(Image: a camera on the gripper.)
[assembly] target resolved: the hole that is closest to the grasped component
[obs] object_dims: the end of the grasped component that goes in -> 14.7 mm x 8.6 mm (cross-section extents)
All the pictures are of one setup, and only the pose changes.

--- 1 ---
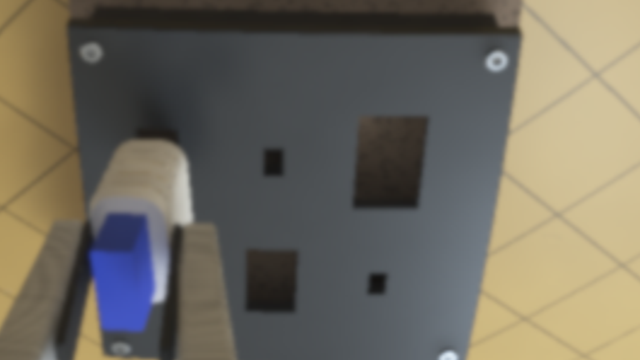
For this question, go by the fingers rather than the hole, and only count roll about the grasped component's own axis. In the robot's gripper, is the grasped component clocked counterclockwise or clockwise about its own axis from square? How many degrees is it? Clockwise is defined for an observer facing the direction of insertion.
Counterclockwise, 3°
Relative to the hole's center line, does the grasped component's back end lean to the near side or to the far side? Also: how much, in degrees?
Near side, 6°
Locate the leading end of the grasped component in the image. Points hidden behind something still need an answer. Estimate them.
[165, 163]
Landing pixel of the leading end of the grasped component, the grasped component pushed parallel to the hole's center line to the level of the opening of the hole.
[166, 159]
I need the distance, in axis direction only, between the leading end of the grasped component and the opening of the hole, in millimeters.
1.7 mm

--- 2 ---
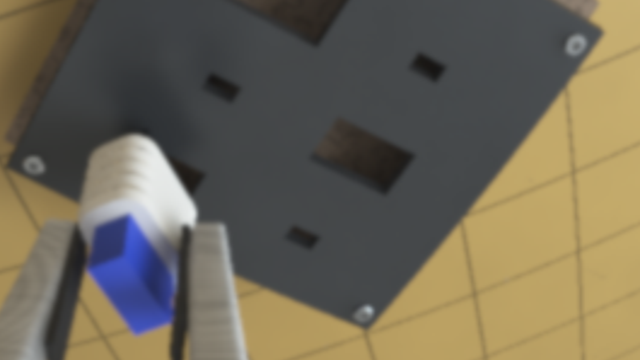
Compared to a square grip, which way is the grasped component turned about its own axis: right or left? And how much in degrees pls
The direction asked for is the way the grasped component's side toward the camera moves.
Left, 26°
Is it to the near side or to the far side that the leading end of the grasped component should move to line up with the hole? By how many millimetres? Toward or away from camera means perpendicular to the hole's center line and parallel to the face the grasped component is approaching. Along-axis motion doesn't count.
Far side, 5.1 mm
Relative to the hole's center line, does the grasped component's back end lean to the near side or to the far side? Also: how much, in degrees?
Near side, 2°
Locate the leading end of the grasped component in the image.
[147, 154]
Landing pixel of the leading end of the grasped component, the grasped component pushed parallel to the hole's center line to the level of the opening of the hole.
[147, 152]
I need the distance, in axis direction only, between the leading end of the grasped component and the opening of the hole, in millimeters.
0.9 mm

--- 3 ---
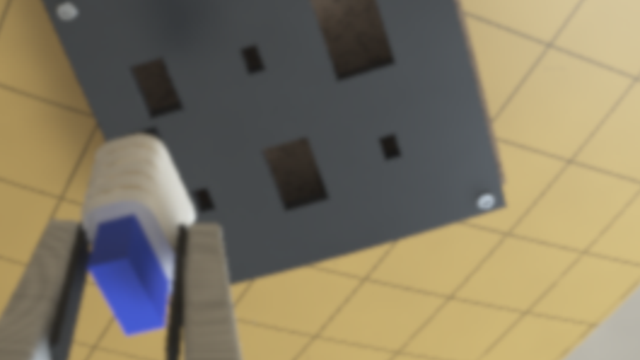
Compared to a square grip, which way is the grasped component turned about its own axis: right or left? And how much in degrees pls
Left, 19°
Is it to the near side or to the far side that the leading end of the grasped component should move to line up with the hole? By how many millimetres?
Far side, 1.3 mm
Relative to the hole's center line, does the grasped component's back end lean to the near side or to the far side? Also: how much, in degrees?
0°
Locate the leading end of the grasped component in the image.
[151, 152]
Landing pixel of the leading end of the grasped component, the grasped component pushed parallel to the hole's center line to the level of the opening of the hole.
[163, 85]
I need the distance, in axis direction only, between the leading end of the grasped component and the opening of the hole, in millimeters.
32.1 mm

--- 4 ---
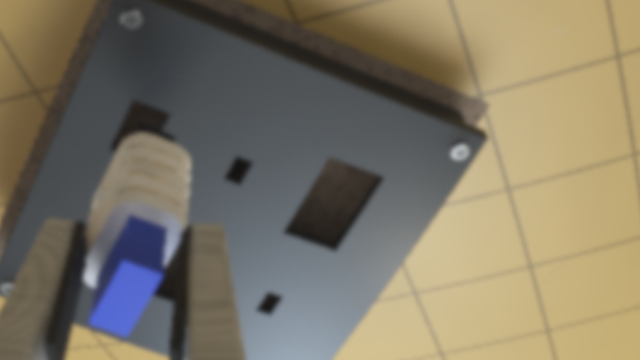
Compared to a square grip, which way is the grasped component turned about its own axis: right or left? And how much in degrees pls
Right, 25°
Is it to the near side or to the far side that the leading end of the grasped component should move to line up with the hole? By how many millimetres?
Far side, 4.8 mm
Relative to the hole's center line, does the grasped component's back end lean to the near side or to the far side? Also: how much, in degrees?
Far side, 1°
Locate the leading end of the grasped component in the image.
[145, 148]
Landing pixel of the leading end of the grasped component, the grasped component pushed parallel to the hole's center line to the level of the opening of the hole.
[150, 116]
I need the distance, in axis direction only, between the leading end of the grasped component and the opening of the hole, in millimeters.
14.3 mm

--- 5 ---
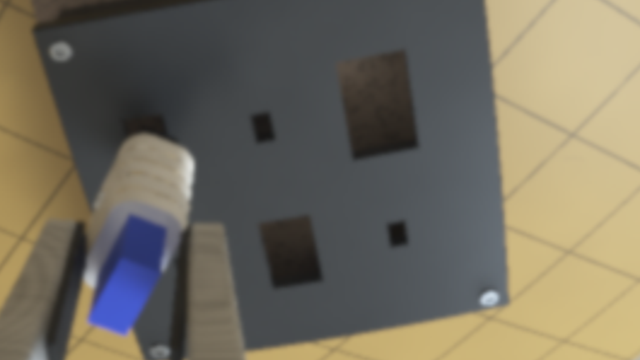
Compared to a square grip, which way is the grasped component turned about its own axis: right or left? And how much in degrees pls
Right, 25°
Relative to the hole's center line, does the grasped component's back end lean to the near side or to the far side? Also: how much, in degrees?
0°
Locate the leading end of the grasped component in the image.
[148, 152]
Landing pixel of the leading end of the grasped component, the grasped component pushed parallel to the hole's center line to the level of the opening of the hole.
[149, 146]
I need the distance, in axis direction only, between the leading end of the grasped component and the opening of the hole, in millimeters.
2.4 mm

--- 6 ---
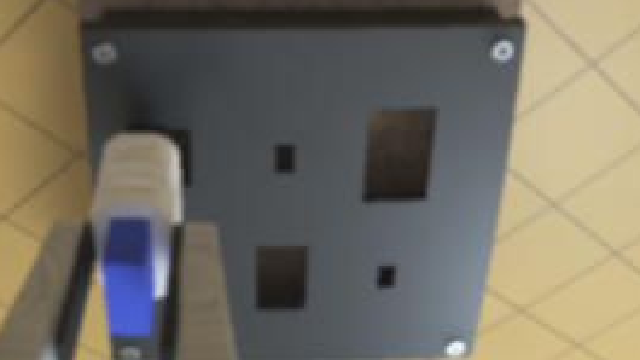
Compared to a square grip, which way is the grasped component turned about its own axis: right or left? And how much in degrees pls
0°
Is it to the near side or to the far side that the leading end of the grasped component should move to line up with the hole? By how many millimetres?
Far side, 3.6 mm
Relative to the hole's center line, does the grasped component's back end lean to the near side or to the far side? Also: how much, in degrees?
Far side, 1°
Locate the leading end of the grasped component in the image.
[148, 147]
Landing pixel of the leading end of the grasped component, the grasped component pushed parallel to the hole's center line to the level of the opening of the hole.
[149, 142]
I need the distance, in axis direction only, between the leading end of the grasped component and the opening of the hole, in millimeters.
2.2 mm

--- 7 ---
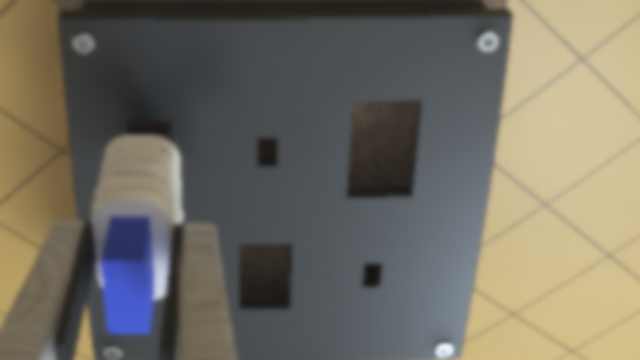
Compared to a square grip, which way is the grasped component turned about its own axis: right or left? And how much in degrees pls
0°
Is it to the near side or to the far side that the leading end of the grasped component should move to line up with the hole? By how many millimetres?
0.0 mm
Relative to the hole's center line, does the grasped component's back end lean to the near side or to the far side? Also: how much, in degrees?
0°
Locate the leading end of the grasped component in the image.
[150, 152]
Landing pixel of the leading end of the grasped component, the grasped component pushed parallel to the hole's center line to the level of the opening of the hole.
[150, 151]
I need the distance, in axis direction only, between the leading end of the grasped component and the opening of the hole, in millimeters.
0.1 mm
